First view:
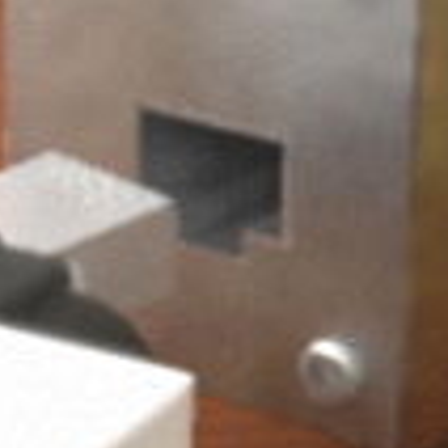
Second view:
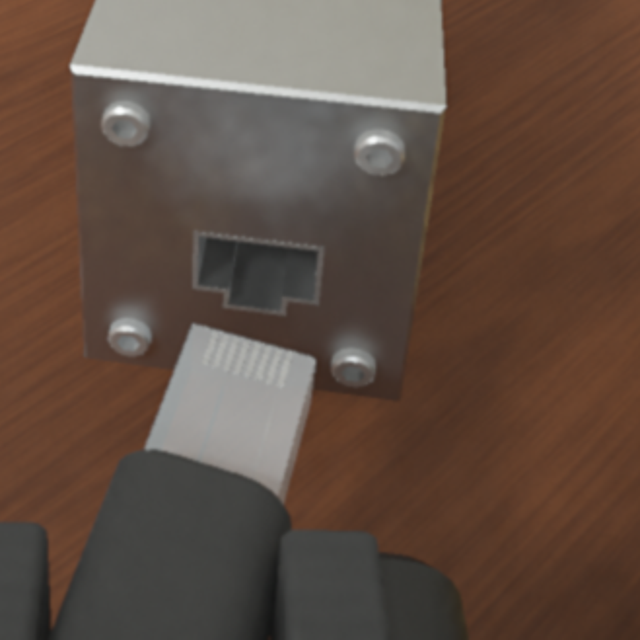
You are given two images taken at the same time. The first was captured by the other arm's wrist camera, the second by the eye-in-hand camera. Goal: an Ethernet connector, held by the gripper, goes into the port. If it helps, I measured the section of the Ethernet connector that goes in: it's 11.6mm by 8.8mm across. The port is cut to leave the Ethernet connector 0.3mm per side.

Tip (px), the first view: (114, 219)
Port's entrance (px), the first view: (211, 172)
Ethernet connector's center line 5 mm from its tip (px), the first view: (59, 242)
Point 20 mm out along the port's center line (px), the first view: (31, 267)
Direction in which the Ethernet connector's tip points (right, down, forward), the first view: [0.78, -0.36, 0.51]
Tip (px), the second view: (252, 362)
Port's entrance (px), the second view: (256, 268)
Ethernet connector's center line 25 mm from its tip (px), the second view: (164, 633)
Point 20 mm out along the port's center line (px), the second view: (232, 442)
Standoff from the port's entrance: 12.1 mm
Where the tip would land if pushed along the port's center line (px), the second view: (265, 263)
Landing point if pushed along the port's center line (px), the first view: (220, 164)
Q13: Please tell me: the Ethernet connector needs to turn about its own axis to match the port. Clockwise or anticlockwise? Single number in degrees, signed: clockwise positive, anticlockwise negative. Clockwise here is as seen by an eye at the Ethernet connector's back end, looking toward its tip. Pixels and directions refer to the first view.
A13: -0.9
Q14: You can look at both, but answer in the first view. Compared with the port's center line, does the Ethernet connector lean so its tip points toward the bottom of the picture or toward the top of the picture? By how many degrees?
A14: Down, 3.7°
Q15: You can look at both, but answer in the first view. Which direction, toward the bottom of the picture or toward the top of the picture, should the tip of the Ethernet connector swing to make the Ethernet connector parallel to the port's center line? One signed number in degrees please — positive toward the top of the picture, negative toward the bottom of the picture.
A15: 3.7
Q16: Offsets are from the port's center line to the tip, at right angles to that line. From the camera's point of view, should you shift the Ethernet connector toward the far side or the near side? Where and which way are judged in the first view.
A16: The far side
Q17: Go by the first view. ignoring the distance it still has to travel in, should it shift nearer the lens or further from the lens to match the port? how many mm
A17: further from the lens, 1.2 mm
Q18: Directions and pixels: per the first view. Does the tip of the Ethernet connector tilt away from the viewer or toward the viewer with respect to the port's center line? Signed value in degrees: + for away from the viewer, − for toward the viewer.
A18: -8.5
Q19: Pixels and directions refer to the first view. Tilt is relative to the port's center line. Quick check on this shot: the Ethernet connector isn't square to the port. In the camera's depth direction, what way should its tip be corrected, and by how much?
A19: Away from the camera, 8.5°
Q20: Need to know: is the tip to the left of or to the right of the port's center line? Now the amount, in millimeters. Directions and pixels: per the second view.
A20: Right, 0.8 mm
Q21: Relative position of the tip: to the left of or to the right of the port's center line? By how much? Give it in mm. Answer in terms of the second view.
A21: Right, 0.8 mm
